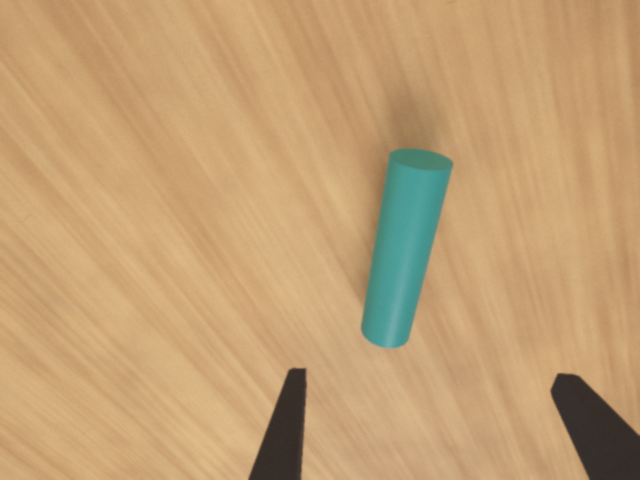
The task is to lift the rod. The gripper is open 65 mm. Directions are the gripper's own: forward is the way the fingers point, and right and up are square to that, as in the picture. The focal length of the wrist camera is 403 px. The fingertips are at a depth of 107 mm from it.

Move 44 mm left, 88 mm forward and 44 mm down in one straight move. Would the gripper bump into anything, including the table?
Yes
